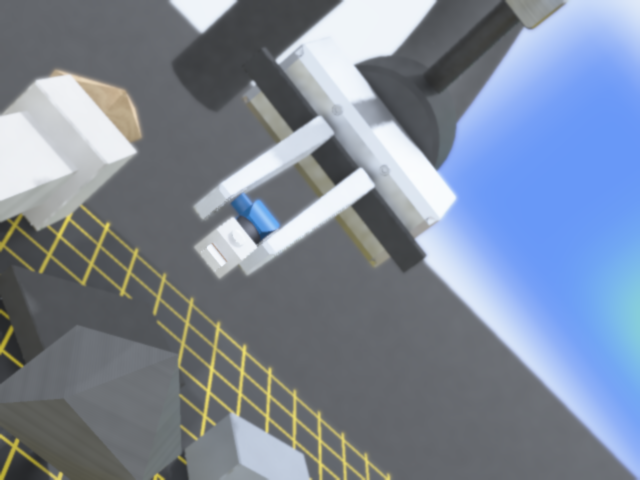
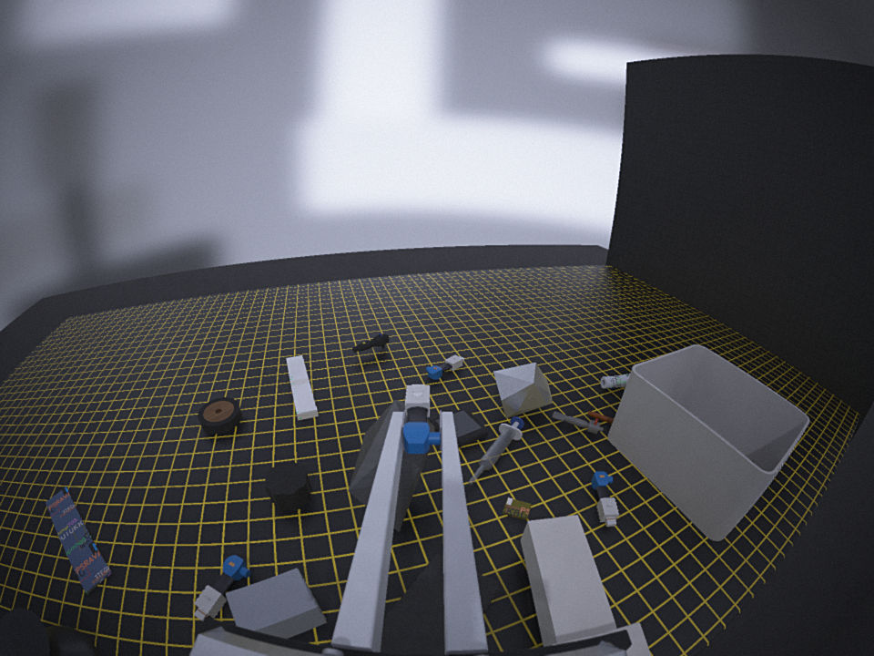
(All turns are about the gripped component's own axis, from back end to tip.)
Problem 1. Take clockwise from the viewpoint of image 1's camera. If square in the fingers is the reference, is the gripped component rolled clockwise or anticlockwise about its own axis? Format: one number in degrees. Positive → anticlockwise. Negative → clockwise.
0.0
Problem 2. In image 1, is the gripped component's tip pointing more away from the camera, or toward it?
Toward
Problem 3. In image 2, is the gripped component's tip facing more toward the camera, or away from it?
Away
